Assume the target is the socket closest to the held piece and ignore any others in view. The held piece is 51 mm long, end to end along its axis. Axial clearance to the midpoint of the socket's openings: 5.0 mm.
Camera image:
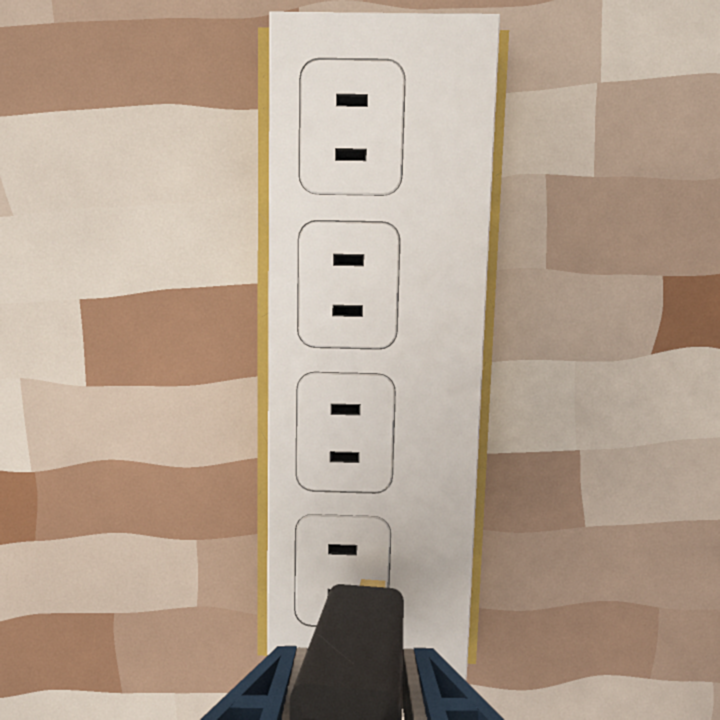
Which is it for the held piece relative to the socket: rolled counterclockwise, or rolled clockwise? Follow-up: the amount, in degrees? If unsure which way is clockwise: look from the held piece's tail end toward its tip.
Counterclockwise, 1 deg
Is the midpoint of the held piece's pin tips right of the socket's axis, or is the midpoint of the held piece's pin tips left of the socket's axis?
Right
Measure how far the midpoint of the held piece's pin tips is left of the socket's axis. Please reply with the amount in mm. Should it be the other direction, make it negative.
-8.5
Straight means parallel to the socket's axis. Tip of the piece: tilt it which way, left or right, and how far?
6° to the left
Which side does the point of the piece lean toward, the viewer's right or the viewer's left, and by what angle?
The viewer's right, 6°
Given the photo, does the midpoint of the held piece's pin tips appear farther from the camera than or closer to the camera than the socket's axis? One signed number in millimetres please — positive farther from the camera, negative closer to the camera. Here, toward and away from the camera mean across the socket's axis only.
5.9
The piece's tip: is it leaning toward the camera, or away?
away
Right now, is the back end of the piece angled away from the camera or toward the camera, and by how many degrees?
Toward the camera, 6 degrees
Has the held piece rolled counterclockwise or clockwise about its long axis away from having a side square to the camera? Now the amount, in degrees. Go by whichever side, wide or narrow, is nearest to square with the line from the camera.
Counterclockwise, 9 deg
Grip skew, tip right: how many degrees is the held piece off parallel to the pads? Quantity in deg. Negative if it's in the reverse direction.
7
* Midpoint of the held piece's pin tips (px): (372,606)
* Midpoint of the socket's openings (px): (342,572)
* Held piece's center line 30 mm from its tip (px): (358,692)
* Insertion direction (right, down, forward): [0.02, -0.10, 1.00]
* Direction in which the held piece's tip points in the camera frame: [0.12, 0.01, 0.99]
